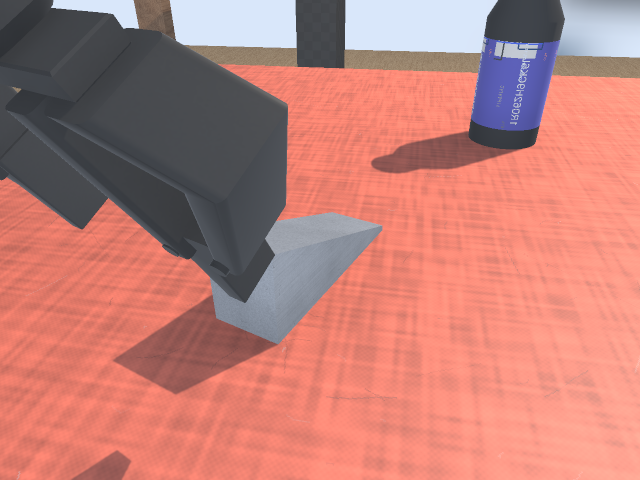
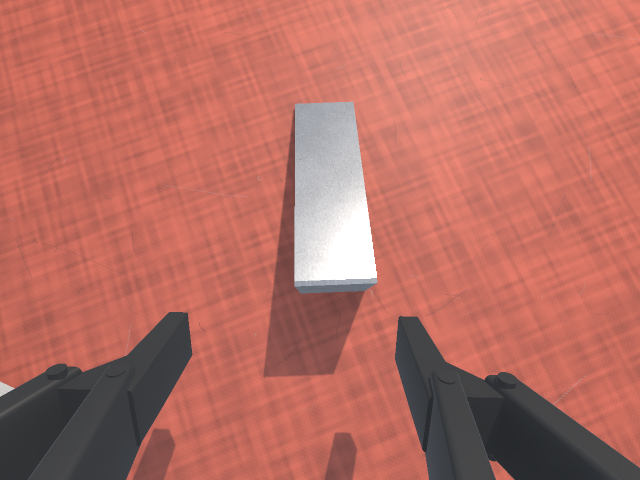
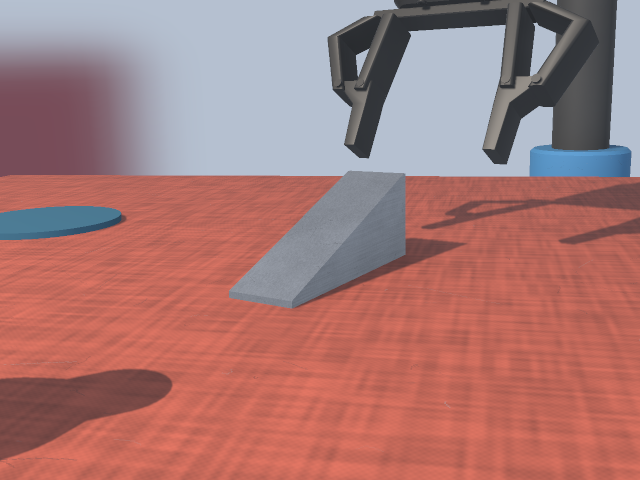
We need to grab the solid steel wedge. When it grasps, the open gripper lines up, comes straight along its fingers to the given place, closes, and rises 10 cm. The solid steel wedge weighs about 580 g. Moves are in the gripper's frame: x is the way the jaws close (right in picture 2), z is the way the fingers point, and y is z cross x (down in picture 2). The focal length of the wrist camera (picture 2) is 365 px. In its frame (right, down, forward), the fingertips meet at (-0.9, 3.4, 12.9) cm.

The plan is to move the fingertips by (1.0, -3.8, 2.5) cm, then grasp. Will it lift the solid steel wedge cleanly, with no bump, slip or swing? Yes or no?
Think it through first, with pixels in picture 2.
Open fingertips: (229, 214) and (418, 217)
Their height above the table: 4.7 cm
Way in: clear.
Between the pads: nothing. They close 0.8 cm to the side of it.
Answer: No
